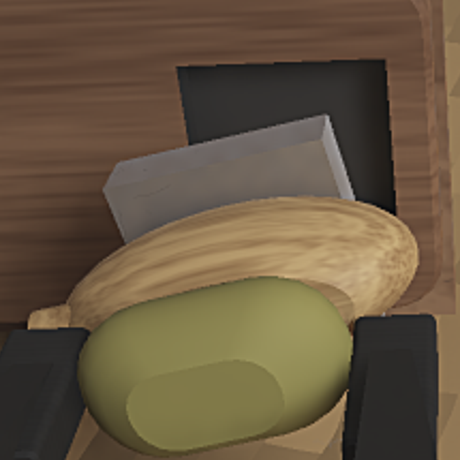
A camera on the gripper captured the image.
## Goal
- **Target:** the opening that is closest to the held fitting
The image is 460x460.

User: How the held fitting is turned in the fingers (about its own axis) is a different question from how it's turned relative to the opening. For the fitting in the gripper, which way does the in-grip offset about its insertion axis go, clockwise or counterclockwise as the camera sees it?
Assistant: counterclockwise
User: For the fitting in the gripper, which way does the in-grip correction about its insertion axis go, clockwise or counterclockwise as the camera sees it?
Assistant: clockwise
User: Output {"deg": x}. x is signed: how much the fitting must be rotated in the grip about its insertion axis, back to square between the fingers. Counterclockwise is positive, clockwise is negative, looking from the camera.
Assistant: {"deg": -12}
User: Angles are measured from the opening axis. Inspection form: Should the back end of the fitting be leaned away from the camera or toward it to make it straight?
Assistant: The back end should be leaned 3° away from the camera.
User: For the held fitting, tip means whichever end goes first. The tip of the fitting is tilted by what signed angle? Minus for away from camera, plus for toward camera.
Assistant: -3°
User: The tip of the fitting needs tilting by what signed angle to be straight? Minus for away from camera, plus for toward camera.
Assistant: +3°
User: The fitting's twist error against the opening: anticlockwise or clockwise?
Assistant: The twist error is anticlockwise.
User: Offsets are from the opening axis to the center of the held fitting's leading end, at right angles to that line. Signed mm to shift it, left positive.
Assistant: -3 mm
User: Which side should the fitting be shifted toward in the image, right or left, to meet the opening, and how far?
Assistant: Right, 3 mm
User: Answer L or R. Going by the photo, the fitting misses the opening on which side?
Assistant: L
